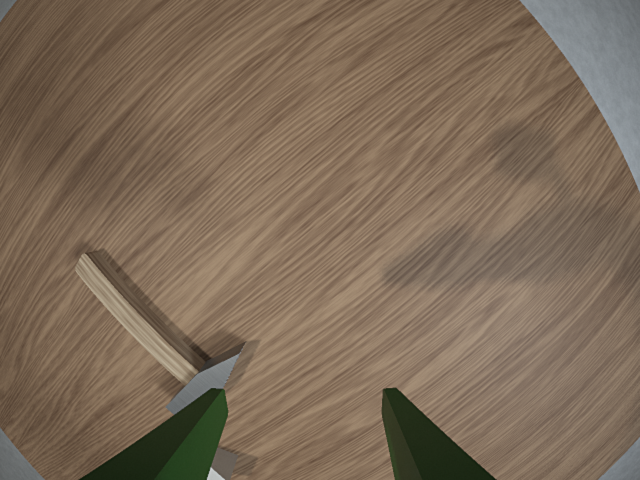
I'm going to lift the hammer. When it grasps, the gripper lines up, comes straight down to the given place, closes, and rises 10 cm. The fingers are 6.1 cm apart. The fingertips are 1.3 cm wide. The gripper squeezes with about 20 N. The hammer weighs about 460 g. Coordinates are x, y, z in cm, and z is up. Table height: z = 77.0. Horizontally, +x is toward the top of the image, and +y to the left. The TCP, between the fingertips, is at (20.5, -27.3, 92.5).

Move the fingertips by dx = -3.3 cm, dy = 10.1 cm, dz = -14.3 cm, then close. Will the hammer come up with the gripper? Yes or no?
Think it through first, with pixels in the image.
Open fingertips: (166, 331) and (230, 334)
Their height above the table: 1.1 cm
Way in: a finger hits the hammer at (158, 333).
Answer: No
